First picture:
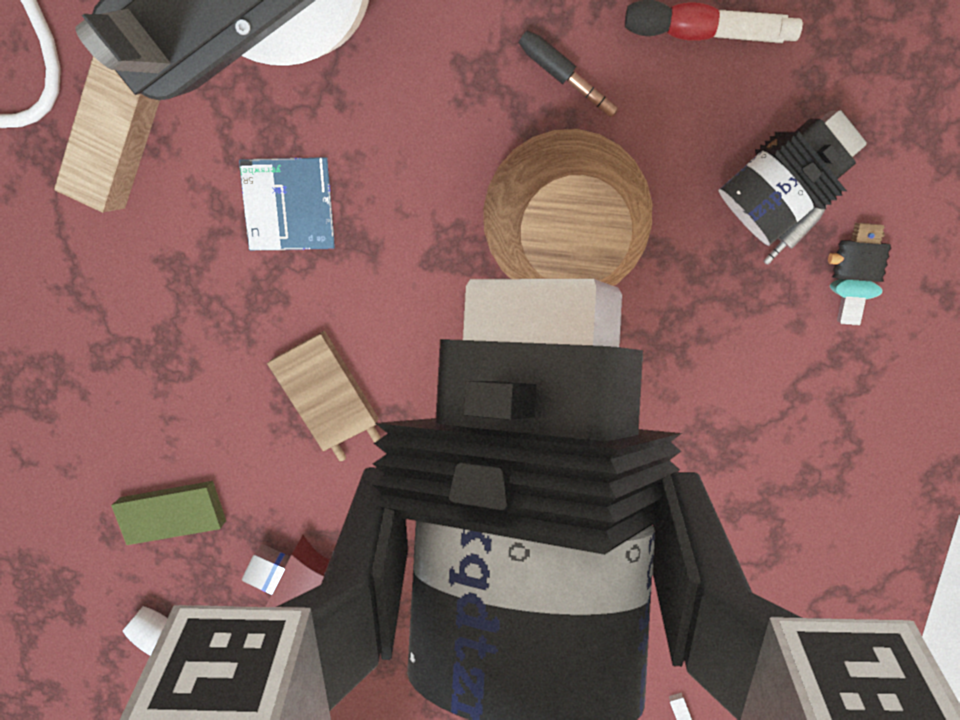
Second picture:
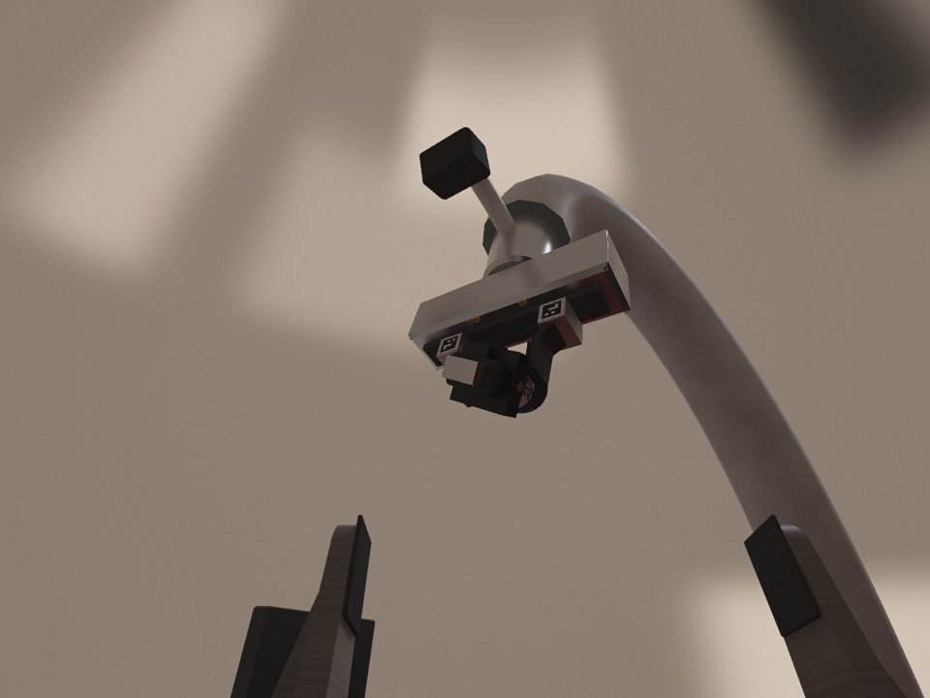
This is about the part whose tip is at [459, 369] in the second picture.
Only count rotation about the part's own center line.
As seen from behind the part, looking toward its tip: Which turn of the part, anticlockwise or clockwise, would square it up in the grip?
Clockwise
